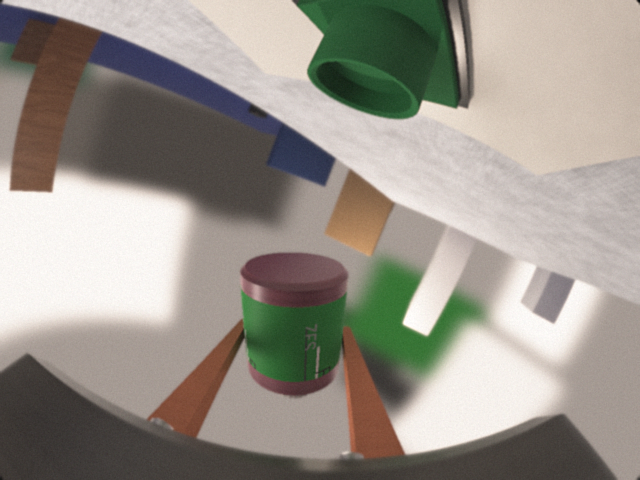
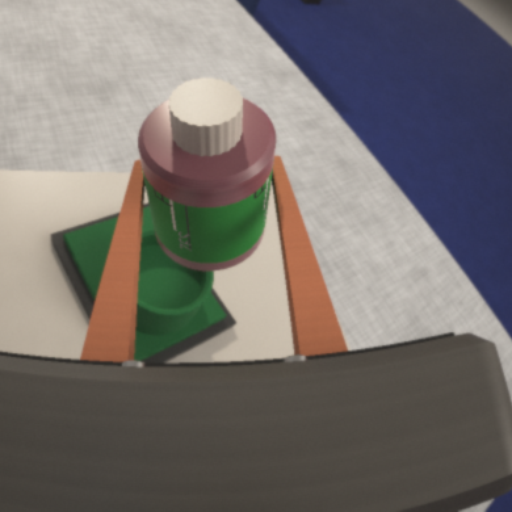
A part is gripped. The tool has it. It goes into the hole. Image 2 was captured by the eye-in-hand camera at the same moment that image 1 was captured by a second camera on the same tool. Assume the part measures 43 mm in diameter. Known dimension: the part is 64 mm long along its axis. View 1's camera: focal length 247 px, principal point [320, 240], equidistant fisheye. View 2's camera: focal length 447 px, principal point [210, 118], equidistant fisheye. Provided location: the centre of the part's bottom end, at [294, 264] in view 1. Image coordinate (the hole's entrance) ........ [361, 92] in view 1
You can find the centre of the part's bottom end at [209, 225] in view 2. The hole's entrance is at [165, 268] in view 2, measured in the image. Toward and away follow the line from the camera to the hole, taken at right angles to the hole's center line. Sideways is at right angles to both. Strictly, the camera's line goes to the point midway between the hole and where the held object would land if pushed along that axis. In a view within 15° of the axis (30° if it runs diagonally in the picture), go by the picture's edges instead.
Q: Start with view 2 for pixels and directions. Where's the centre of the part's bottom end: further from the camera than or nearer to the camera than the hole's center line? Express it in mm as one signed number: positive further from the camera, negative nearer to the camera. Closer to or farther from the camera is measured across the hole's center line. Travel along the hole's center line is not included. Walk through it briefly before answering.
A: View 2: leading end at [209, 225], hole at [165, 268]
View 1: leading end at [294, 264], hole at [361, 92]
Let g be the gap along the axis, d the offset away from view 2's camera, and s the offset to the right in view 2
s ≈ 9.2 mm
In view 2 it looks 22.7 mm out along the axis: 0.51 g + 0.86 d - 0.03 s = 22.7
In view 1 it looks 66.6 mm out along the axis: 0.91 g + 0.38 d - 0.15 s = 66.6
Solving: g = 84.5 mm, d = -23.4 mm
So: -23.4

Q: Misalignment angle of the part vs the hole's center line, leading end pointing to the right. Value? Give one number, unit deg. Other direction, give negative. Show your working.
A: Leading end at [209, 225]
50 mm back along its center line: [206, 134]
If it were straight, that would be at [255, 137]
The difference has a component of 45.3 px to the left
At about 3.22 px/mm, that's 45.3 / 3.22 = 14.1 mm
Its rear end leans asin(14.1 / 50) = 16° that way, so its leading end points to the right
So: 16

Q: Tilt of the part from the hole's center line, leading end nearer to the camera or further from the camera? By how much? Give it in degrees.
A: further, 7°
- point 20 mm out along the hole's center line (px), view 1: [348, 127]
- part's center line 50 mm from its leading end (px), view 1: [293, 363]
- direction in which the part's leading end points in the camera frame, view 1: [0.05, -0.98, -0.20]
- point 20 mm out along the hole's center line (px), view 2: [173, 251]
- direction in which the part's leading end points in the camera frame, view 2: [0.02, 0.74, 0.68]
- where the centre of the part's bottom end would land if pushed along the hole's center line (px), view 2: [164, 307]
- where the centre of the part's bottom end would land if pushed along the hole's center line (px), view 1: [370, 70]

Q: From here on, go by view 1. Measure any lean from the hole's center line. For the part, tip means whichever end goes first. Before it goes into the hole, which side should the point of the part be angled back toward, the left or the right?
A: It should be angled back toward the right.

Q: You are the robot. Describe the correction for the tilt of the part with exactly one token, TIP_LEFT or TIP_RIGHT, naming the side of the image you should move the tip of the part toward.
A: TIP_RIGHT
